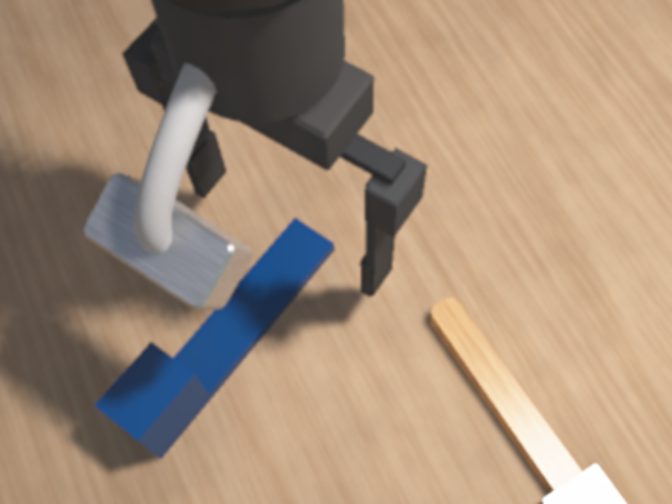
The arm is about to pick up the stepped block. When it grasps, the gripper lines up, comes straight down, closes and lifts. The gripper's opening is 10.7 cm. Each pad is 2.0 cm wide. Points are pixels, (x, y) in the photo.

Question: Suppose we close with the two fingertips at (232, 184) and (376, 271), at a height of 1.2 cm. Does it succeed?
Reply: No
